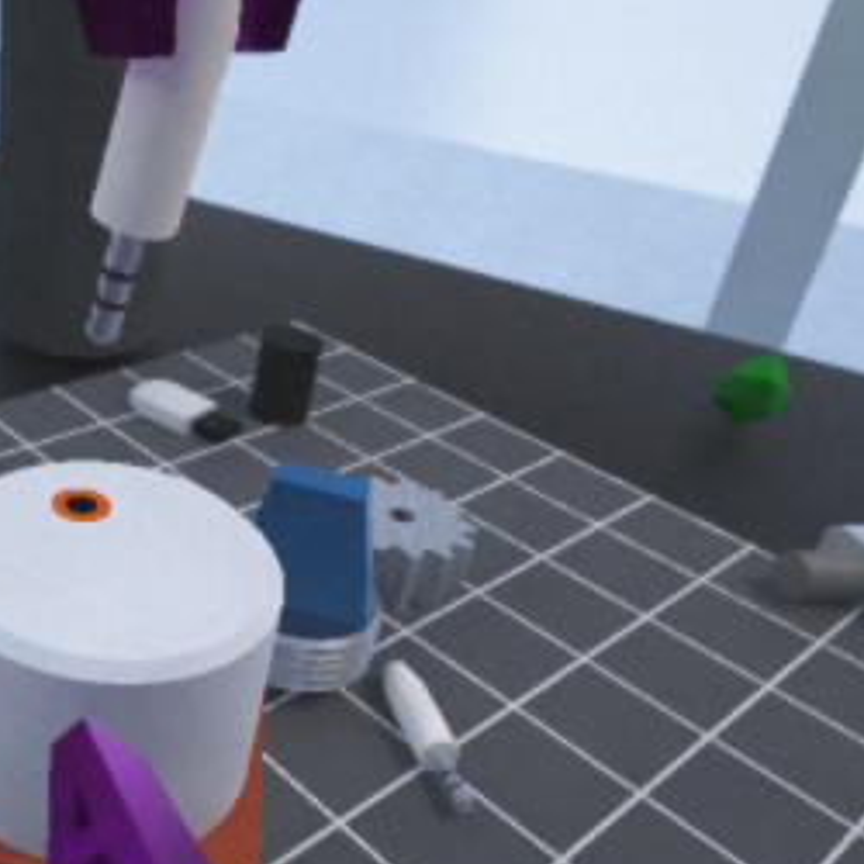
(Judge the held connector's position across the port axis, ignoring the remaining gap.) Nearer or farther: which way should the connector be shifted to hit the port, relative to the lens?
Farther
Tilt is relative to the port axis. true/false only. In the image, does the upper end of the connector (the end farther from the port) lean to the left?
false
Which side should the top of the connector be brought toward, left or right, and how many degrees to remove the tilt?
Left, 9.3°
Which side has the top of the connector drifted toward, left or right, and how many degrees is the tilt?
Right, 9.3°
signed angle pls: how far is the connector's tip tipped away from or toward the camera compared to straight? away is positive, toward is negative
+3.5°
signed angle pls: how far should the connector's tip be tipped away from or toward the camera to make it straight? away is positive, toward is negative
-3.5°
